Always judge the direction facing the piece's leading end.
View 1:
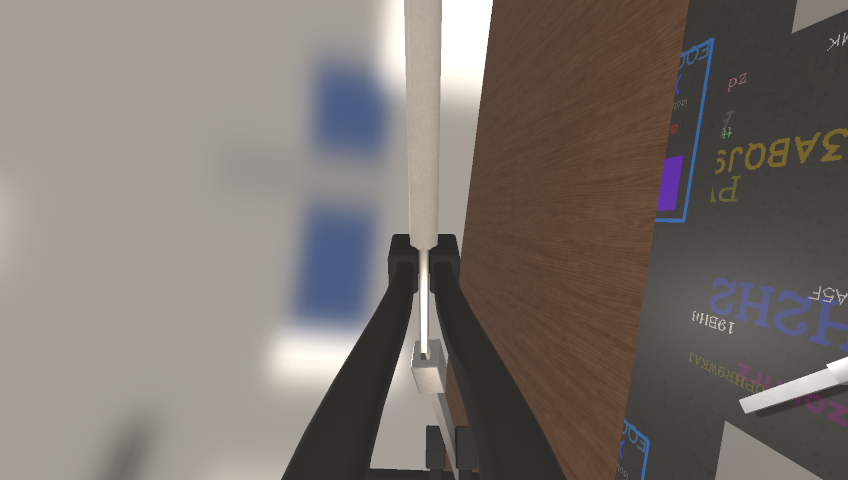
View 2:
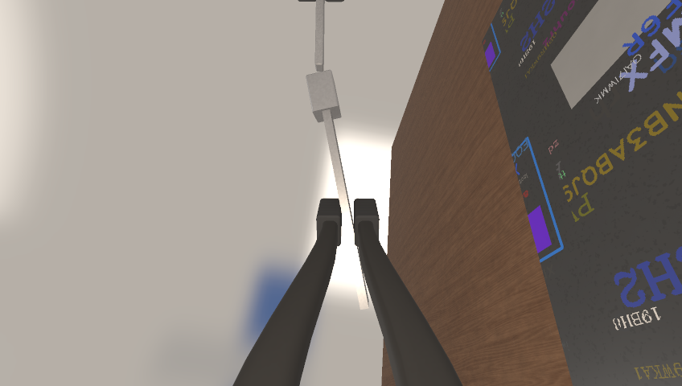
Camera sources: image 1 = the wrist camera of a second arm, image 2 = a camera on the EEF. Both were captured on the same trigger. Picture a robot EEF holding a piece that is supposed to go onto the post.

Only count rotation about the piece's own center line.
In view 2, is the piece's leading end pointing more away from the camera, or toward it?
away

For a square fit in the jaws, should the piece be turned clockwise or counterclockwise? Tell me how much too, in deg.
counterclockwise, 4°
